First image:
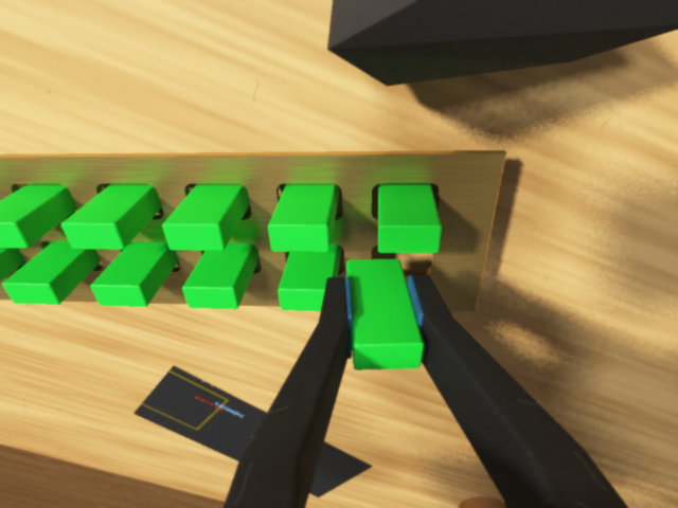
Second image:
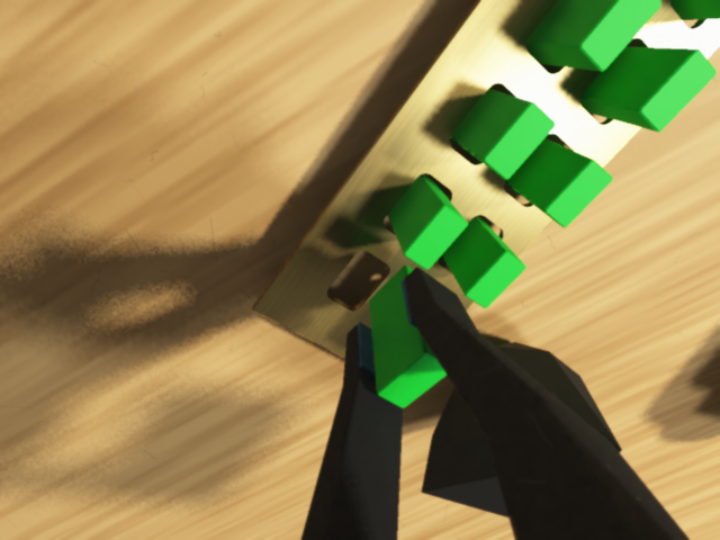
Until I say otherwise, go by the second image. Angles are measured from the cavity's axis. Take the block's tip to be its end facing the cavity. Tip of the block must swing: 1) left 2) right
1
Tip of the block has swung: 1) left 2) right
2
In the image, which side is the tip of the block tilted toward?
Right
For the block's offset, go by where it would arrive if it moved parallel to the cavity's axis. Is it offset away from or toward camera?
Toward
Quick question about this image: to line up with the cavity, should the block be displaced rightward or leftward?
It should be displaced leftward.
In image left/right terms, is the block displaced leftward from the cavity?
No
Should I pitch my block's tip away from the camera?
Yes.
